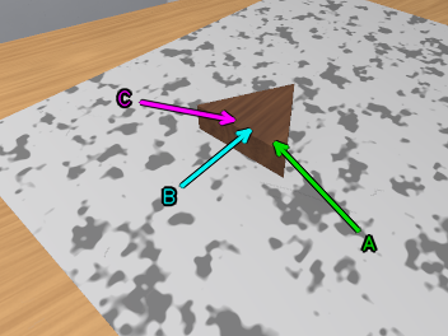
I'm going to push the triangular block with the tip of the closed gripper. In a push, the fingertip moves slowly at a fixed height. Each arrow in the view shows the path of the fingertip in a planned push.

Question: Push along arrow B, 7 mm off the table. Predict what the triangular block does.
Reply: It slides along with almost no turn.

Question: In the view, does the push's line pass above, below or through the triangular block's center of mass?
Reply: Through it

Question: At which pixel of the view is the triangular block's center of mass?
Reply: (258, 123)

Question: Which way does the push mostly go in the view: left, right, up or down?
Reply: right

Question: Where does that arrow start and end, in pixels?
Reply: From (182, 185) to (249, 130)
